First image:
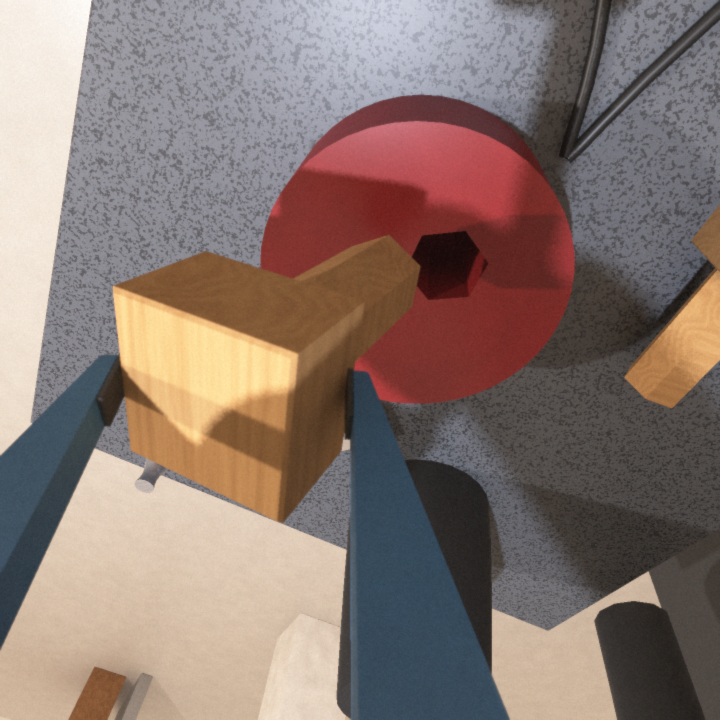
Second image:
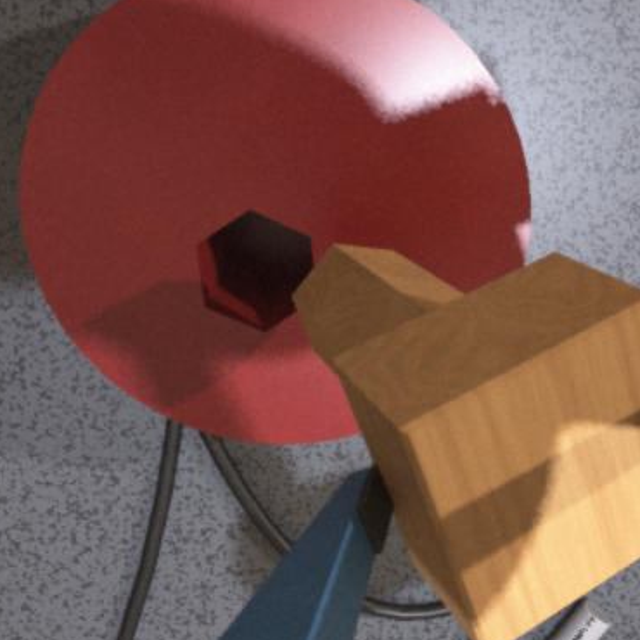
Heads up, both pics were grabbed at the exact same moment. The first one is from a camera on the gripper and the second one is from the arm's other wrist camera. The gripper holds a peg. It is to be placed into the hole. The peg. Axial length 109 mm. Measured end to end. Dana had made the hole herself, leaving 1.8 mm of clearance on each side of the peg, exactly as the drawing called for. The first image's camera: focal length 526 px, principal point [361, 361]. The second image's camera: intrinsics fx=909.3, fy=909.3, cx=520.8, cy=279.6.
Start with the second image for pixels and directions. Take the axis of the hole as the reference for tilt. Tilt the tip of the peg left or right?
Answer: Right

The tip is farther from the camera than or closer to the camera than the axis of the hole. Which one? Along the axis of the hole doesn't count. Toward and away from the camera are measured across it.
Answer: Closer

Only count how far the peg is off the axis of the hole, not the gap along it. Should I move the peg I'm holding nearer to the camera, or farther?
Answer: I should move it farther.

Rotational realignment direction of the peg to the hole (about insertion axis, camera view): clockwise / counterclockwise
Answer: clockwise

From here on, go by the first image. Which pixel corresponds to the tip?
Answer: [382, 276]

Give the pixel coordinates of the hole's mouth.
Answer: [446, 267]

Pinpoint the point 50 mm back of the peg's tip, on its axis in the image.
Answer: [321, 320]

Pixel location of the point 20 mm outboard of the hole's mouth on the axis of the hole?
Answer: [446, 288]

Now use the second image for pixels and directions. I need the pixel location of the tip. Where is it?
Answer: [354, 300]

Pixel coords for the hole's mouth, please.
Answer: [257, 272]

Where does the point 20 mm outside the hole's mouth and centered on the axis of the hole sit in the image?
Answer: [248, 290]

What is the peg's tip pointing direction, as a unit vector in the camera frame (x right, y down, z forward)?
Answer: [-0.48, -0.25, 0.84]

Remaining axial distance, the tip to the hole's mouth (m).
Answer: 0.0342 m

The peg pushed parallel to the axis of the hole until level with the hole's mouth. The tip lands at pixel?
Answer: [356, 267]

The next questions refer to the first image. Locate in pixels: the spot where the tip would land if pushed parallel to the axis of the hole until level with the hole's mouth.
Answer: [388, 241]

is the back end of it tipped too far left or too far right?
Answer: left

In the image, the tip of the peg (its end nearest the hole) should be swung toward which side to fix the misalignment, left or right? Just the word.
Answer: left

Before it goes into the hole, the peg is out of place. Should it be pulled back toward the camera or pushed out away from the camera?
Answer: Pushed out
